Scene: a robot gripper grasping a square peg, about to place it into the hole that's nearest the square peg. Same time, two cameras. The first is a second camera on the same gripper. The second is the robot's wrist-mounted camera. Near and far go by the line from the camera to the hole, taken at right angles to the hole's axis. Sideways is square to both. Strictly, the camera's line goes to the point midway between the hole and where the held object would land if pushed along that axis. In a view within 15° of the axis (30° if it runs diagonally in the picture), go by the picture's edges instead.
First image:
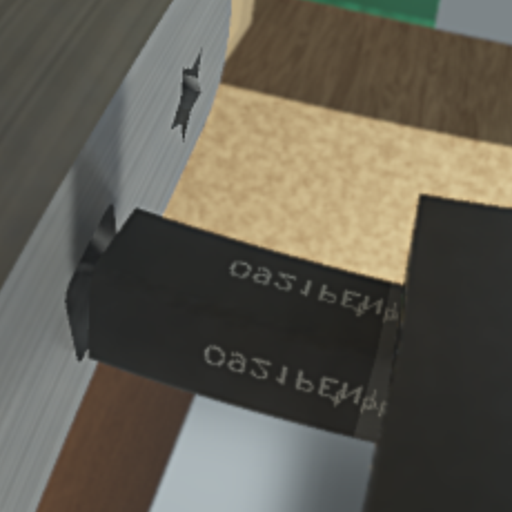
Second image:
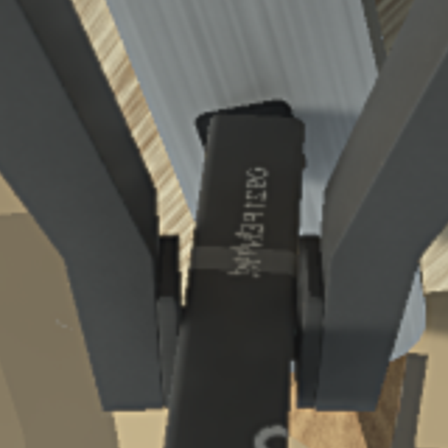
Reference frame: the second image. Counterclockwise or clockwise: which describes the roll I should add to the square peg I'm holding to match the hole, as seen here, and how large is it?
Counterclockwise, 15°.

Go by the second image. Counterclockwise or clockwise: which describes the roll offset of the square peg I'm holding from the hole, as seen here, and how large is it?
Clockwise, 15°.

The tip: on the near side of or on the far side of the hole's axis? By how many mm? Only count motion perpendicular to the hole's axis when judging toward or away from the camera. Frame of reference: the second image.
far side, 0.1 mm

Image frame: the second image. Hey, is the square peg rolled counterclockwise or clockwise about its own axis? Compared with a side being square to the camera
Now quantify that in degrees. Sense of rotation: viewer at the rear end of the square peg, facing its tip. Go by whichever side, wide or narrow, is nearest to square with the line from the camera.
counterclockwise, 3°

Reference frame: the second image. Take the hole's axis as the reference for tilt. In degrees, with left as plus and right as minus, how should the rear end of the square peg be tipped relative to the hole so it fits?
-2°

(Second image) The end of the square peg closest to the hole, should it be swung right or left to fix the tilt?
It should be swung left.
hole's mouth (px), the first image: (94,283)
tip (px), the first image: (112,282)
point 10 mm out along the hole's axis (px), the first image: (184,310)
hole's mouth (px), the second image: (251,143)
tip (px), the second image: (256,152)
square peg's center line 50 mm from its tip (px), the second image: (230,424)
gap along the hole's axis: 1.9 mm
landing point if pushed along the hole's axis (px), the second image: (256,144)
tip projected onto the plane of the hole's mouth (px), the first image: (95,277)
